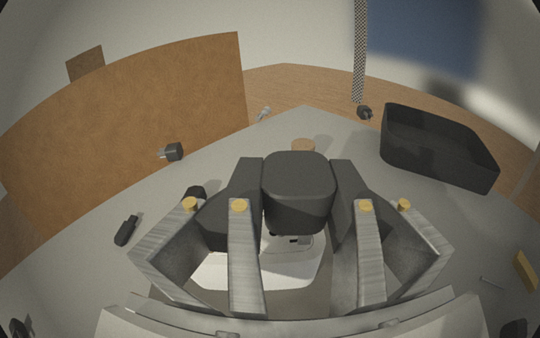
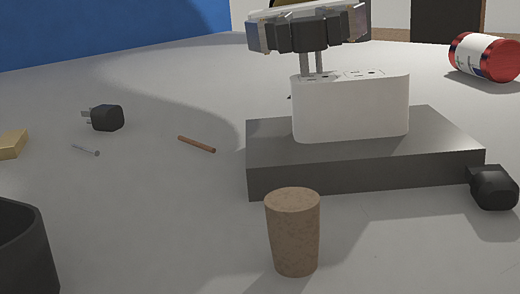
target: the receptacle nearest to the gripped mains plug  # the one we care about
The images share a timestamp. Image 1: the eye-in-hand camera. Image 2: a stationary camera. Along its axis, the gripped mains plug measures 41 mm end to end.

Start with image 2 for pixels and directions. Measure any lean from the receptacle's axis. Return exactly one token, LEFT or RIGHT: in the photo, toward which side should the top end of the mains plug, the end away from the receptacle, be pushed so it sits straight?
RIGHT
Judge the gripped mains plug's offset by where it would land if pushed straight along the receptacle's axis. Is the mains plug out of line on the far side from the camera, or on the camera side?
On the far side from the camera, 2.7 mm.
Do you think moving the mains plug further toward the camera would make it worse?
No
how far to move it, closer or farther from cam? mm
closer, 2.7 mm
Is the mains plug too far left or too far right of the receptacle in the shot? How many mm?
Left, 4.0 mm
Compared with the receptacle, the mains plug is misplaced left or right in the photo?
Left
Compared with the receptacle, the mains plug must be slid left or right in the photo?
Right
